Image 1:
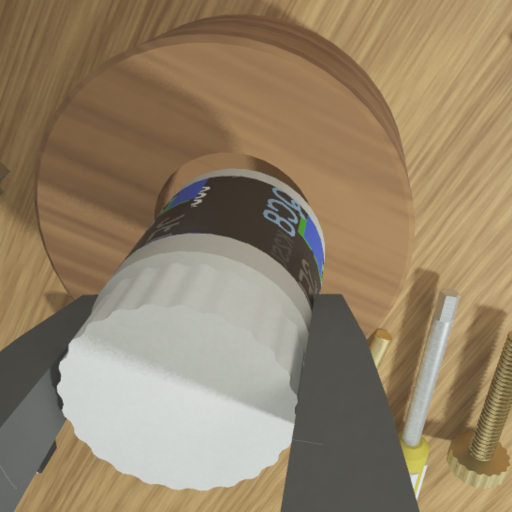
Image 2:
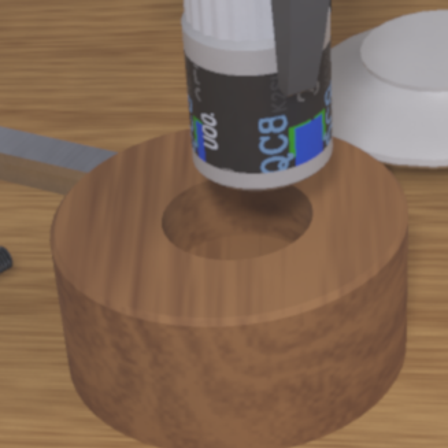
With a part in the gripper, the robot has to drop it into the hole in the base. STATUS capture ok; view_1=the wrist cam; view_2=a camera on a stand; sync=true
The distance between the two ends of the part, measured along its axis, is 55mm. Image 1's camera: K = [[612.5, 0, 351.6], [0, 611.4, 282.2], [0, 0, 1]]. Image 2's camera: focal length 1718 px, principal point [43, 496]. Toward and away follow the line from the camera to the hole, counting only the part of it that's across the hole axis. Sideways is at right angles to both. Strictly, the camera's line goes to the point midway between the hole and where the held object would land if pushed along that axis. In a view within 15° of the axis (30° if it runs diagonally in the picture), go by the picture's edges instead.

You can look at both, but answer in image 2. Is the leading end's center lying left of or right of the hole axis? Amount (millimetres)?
Right, 7.8 mm

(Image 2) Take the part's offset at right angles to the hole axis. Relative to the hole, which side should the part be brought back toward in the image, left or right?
Left

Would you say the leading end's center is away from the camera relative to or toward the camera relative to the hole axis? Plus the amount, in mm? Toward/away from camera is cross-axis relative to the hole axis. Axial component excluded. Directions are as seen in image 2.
Toward, 3.4 mm

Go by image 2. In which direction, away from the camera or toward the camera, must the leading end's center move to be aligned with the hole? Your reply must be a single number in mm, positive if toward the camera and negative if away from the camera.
-3.4
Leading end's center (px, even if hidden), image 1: [243, 244]
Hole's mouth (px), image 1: [235, 231]
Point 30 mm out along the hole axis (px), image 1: [209, 287]
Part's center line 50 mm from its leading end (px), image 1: [187, 384]
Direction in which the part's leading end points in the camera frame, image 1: [0.02, -0.48, 0.87]
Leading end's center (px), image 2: [262, 156]
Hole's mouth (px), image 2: [236, 216]
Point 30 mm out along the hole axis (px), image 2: [230, 120]
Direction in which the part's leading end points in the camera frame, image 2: [0.13, 0.73, 0.67]
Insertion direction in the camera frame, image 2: [0.13, 0.73, 0.67]
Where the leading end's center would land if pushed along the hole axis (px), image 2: [265, 221]
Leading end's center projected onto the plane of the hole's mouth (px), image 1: [257, 210]
